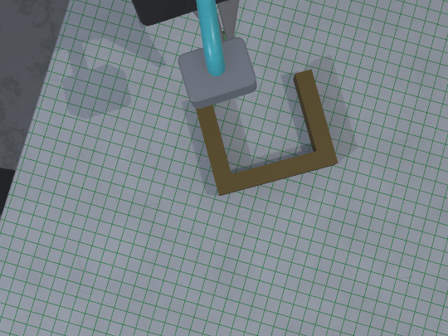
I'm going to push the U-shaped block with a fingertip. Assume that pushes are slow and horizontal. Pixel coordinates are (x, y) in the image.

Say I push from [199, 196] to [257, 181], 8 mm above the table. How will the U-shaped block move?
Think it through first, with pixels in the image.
In the image, it goes mostly right.
The center of mass is at [268, 145].
The push's line passes below the center of mass.
Pushing right, below the center of mass, turns it counterclockwise.
Answer: It slides, and turns counterclockwise by about 10° (seen from above).
